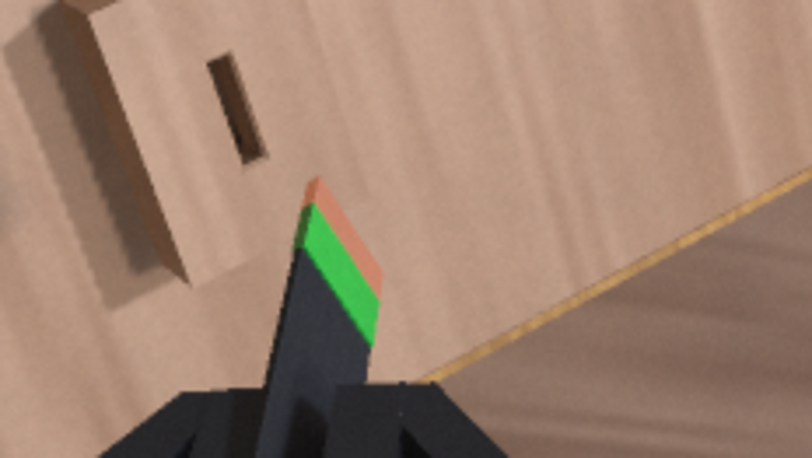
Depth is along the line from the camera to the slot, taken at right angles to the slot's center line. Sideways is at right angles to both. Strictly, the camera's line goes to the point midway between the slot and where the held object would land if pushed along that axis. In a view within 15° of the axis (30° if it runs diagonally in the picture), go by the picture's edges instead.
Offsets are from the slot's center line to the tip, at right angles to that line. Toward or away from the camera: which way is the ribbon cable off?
Toward the camera

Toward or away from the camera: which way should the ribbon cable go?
Away from the camera

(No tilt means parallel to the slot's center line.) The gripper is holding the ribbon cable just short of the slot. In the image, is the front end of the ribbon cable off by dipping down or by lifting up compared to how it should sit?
up

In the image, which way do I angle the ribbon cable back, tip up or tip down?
Tip down

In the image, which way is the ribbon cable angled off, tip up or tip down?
Tip up

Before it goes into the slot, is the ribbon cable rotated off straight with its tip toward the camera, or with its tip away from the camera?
It's rotated with its tip away from the camera.

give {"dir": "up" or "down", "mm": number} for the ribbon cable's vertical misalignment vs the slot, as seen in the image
{"dir": "down", "mm": 2.8}

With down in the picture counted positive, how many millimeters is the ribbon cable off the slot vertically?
2.8 mm

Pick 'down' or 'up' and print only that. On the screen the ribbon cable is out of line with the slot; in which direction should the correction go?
up

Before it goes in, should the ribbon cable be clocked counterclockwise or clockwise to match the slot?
clockwise

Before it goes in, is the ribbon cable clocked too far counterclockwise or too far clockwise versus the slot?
counterclockwise

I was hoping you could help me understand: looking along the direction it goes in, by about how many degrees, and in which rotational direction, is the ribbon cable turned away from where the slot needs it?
14° counterclockwise
